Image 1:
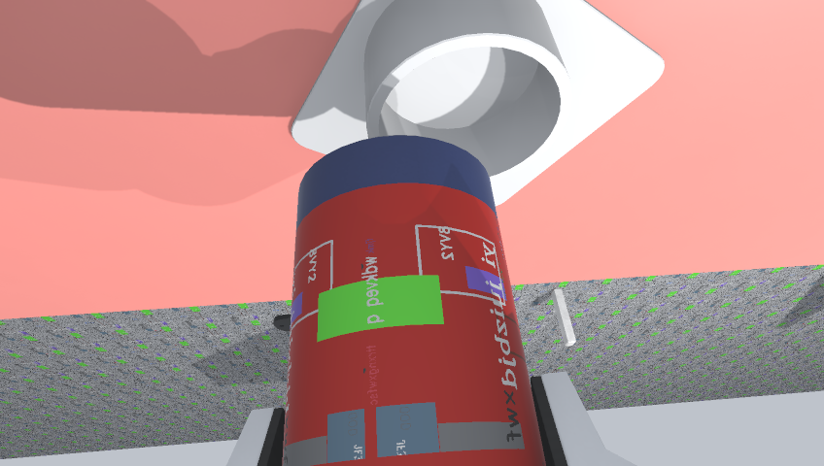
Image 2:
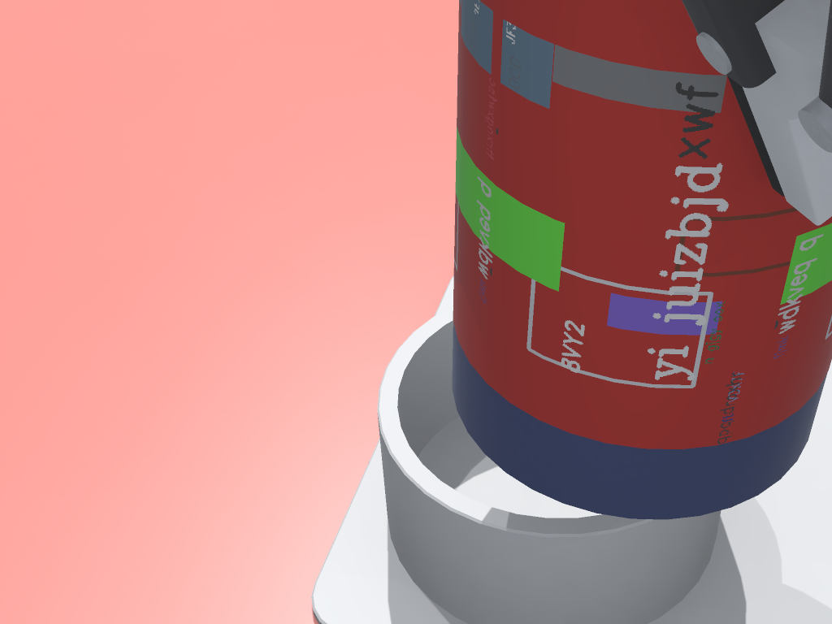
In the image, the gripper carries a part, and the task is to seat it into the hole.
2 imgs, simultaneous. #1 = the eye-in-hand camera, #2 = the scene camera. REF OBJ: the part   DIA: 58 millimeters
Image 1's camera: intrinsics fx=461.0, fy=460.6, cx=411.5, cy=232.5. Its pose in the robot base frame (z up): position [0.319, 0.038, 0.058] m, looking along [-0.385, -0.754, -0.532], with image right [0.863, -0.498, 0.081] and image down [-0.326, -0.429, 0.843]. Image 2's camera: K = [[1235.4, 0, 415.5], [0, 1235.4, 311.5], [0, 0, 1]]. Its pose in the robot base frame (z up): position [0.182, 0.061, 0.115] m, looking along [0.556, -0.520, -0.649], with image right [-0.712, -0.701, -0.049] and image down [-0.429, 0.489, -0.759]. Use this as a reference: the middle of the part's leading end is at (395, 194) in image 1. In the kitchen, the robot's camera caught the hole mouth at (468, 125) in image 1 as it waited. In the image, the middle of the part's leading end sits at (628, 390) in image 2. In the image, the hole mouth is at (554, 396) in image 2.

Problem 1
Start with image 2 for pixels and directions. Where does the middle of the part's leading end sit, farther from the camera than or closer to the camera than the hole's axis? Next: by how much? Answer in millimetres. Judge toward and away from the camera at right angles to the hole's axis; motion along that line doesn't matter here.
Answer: Closer, 23 mm

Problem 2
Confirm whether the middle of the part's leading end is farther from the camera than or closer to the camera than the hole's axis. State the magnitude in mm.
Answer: Closer, 23 mm

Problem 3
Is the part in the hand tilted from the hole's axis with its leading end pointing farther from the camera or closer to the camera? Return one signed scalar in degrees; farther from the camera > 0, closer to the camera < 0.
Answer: -1

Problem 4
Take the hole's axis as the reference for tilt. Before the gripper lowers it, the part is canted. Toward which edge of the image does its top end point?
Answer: Right
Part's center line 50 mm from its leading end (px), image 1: (406, 356)
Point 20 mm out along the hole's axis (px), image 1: (478, 171)
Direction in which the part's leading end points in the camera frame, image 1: [-0.07, -0.87, 0.50]
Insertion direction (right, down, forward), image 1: [-0.08, -0.84, 0.53]
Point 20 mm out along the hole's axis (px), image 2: (556, 317)
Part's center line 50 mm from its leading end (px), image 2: (666, 128)
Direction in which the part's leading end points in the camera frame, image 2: [0.00, 0.76, 0.65]
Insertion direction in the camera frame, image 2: [0.05, 0.76, 0.65]
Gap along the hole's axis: 25 mm
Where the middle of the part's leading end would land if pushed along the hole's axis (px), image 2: (619, 491)
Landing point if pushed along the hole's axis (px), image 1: (390, 135)
